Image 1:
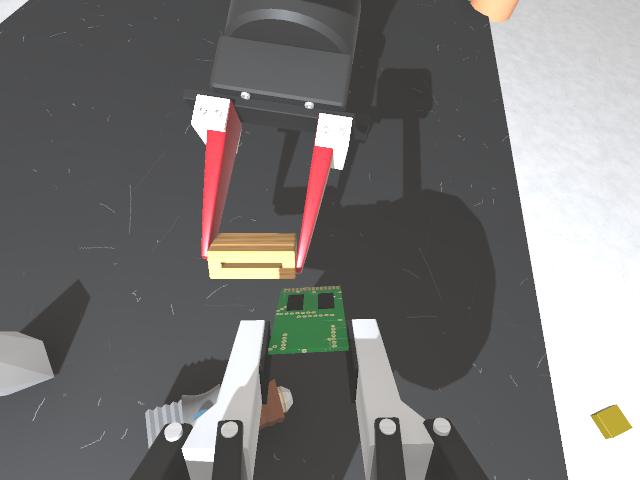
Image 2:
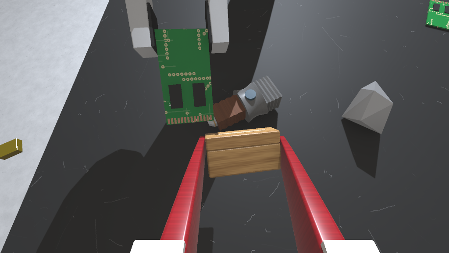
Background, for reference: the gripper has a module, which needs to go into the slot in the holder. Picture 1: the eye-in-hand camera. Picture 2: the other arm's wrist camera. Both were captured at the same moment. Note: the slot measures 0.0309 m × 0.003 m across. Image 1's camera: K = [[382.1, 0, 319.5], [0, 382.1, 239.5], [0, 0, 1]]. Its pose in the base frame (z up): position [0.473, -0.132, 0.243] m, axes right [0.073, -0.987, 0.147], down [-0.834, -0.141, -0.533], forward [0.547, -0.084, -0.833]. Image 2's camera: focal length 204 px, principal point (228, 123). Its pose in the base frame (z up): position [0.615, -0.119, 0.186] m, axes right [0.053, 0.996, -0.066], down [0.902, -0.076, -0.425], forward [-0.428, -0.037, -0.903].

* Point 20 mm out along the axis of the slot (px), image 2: (238, 99)
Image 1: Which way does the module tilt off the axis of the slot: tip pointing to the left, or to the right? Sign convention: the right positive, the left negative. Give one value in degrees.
1.9
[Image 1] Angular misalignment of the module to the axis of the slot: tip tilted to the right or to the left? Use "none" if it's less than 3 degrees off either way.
none
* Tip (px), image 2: (190, 122)
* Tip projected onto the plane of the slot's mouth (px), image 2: (192, 134)
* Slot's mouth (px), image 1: (251, 265)
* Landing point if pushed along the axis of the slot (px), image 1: (311, 280)
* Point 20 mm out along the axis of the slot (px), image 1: (245, 286)
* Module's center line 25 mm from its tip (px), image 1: (310, 312)
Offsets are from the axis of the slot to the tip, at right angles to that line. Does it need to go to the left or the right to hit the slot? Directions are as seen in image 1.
left
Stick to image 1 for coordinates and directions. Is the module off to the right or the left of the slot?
It's off to the right.
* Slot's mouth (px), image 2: (240, 132)
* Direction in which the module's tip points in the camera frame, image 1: [-0.01, -0.29, 0.96]
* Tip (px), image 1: (311, 288)
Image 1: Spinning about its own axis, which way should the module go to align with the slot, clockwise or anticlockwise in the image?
It should go clockwise.
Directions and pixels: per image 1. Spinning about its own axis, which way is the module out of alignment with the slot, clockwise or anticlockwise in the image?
It's out anticlockwise.
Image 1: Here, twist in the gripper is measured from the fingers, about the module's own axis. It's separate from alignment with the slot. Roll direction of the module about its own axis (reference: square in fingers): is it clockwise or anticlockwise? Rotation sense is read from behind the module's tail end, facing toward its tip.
Anticlockwise
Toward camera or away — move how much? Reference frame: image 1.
3.8 mm toward the camera.
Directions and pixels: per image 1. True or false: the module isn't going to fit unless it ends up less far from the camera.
True
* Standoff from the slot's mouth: 7.9 mm
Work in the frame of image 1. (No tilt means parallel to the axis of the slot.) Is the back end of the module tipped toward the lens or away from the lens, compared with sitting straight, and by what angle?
Toward the lens, 7.1°
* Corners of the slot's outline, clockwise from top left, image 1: (220, 263), (282, 263), (282, 268), (221, 268)
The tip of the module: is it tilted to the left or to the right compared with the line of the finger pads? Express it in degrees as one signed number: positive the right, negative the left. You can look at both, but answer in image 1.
1.4
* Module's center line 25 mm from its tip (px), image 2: (186, 82)
